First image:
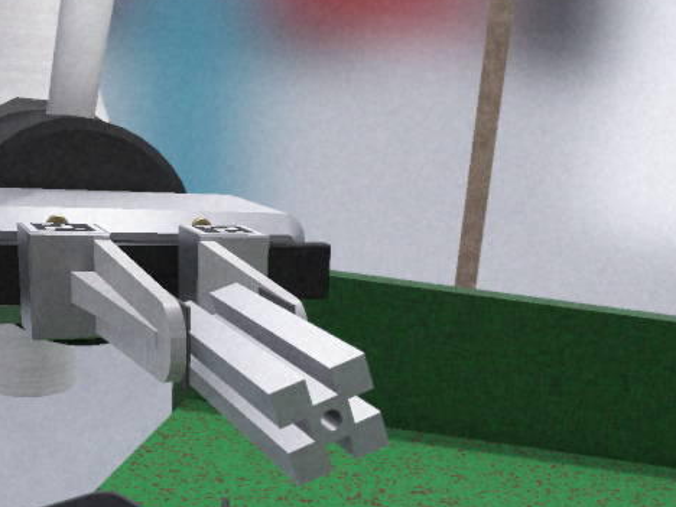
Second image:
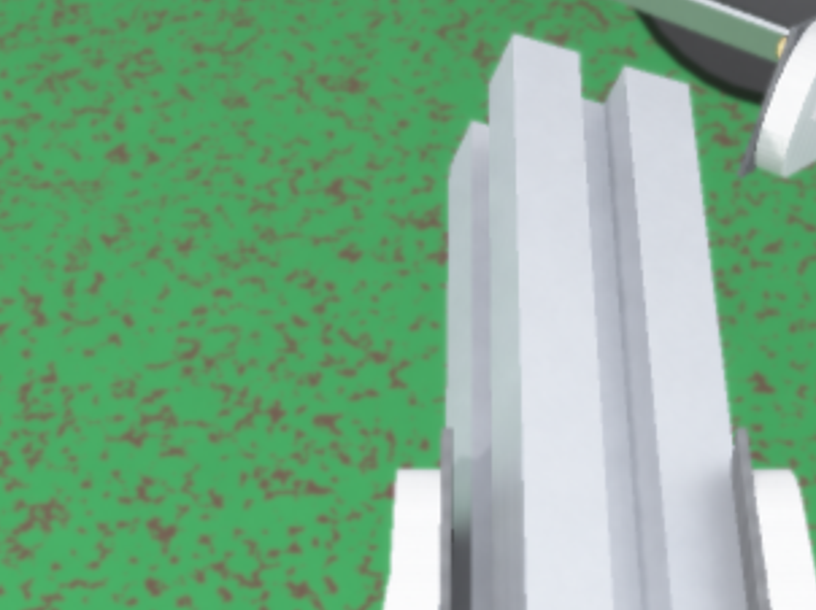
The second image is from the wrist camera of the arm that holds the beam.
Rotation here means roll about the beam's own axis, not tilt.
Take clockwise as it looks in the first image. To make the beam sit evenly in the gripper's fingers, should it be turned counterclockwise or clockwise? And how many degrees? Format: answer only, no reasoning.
20° clockwise

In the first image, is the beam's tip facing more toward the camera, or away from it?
toward

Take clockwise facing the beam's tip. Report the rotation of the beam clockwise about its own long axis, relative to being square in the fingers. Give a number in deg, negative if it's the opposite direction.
-20
